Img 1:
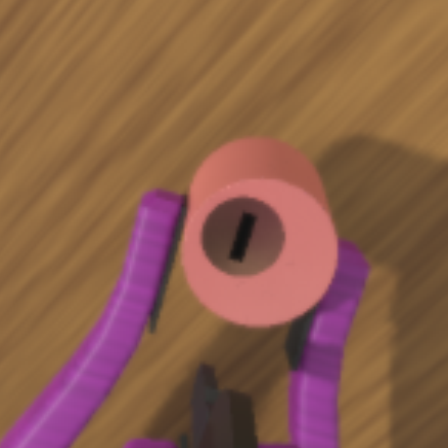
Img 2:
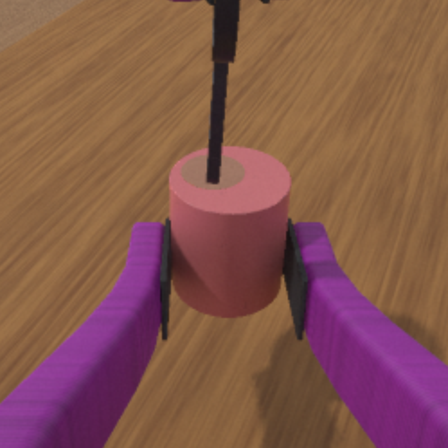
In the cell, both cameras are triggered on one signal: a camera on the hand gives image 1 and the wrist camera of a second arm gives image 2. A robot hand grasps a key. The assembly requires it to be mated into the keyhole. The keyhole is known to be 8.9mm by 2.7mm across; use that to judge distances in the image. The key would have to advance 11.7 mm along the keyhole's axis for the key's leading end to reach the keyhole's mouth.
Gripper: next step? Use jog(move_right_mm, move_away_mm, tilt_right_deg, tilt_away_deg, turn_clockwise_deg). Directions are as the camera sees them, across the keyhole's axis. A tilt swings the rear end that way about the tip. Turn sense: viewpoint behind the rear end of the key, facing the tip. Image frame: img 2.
jog(0.1, 21.0, -3, 0, -2)
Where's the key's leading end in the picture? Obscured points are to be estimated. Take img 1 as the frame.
x=204, y=370
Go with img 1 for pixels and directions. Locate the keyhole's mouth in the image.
x=242, y=237
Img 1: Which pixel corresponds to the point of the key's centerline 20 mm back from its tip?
x=207, y=428
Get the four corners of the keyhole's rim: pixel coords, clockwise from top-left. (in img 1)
x=242, y=211, x=257, y=215, x=242, y=262, x=228, y=258
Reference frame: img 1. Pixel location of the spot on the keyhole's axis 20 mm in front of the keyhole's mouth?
x=244, y=278
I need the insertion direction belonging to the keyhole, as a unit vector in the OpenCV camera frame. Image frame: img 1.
[0.05, -0.42, 0.91]
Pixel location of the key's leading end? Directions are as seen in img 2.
x=212, y=179
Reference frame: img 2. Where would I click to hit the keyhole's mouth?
x=212, y=171
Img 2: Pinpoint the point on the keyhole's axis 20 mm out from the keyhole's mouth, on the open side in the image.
x=214, y=91
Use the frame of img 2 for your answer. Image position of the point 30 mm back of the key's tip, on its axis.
x=223, y=25
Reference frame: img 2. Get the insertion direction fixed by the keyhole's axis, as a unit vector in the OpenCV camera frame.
[0.00, 0.84, 0.55]
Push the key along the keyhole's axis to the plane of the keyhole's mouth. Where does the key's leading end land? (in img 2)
x=211, y=229
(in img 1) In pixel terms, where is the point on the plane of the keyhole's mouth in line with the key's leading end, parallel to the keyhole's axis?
x=206, y=342
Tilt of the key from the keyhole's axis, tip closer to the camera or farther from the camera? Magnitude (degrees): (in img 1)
closer, 1°
